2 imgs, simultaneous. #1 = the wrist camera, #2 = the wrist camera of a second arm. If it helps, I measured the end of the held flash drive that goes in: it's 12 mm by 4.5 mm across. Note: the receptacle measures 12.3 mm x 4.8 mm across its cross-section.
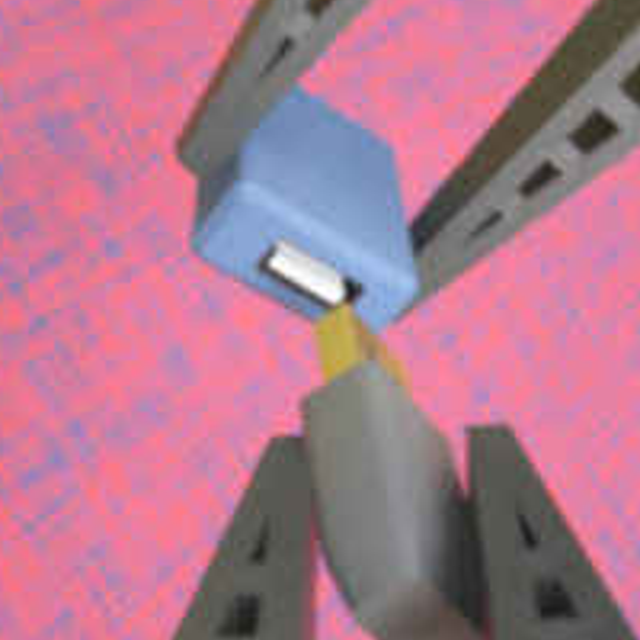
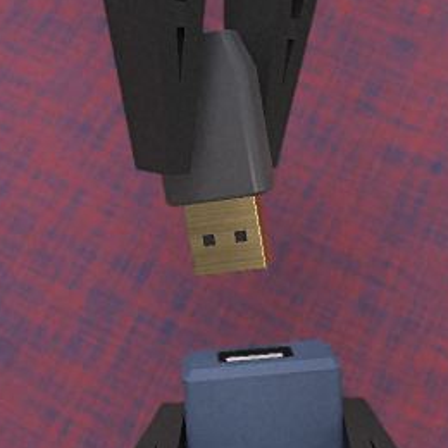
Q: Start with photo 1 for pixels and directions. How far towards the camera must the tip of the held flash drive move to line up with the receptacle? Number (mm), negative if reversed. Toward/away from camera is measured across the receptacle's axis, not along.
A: -1
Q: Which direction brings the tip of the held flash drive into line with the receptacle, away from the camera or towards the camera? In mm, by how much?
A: Away, 1 mm
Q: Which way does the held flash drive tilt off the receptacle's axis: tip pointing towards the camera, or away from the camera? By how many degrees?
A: Towards, 5°
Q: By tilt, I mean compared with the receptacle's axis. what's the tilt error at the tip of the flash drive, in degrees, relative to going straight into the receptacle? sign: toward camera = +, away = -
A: +5°
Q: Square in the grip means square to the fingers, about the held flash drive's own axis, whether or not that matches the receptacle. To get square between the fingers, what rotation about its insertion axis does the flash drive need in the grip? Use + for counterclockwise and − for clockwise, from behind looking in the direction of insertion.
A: -31°
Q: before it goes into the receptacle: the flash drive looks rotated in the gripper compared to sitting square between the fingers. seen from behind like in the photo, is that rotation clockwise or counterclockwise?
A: counterclockwise
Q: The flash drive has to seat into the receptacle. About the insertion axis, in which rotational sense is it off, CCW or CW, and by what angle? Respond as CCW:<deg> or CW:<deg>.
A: CW:20
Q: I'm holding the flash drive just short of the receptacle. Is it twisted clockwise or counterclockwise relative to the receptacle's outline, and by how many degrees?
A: Clockwise, 20 degrees.
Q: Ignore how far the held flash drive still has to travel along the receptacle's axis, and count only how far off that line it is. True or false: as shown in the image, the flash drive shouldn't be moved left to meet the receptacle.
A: False
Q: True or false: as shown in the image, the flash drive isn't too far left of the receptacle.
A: True
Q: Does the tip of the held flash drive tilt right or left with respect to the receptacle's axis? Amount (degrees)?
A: Left, 5°
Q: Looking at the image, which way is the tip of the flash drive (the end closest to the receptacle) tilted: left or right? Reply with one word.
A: left
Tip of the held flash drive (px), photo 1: [359, 345]
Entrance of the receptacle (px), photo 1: [311, 277]
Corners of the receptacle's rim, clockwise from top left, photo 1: [279, 238], [364, 288], [341, 316], [256, 267]
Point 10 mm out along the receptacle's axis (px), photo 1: [312, 326]
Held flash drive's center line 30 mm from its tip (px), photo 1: [406, 564]
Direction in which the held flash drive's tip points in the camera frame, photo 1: [-0.17, -0.51, 0.84]
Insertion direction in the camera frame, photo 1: [-0.09, -0.44, 0.89]
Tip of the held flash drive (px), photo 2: [234, 269]
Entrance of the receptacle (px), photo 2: [255, 354]
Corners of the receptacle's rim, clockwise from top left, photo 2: [218, 352], [288, 346], [292, 356], [219, 362]
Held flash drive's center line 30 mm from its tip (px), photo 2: [202, 83]
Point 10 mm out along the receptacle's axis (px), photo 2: [252, 297]
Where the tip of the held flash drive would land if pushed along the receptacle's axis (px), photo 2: [239, 364]
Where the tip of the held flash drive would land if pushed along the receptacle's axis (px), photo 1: [352, 265]
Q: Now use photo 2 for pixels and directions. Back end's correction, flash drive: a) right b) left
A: a
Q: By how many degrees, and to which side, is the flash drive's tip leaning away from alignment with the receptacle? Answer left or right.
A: 7 degrees, right
